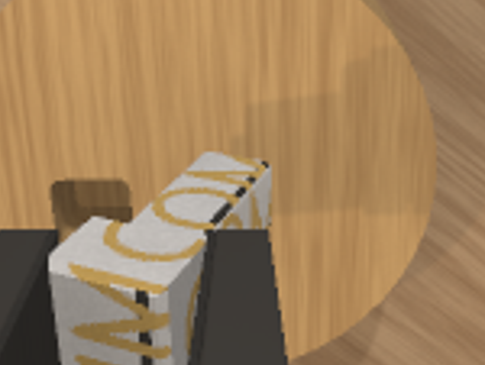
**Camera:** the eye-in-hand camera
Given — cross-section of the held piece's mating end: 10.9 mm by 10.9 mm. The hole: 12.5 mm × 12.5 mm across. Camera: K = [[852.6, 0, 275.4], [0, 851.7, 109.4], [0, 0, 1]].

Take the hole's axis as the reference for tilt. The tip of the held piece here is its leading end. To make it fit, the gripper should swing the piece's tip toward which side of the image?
Left
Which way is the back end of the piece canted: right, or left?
It's canted left.
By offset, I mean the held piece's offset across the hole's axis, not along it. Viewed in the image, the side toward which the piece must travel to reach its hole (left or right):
Left
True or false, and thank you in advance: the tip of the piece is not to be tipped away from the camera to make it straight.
False
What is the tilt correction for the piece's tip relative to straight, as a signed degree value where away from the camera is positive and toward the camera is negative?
+8°
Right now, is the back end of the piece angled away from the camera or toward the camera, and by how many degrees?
Away from the camera, 8 degrees
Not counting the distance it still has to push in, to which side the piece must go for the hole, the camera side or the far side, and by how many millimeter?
To the far side, 13.6 mm.
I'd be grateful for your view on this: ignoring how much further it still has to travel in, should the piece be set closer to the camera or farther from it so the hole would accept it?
farther
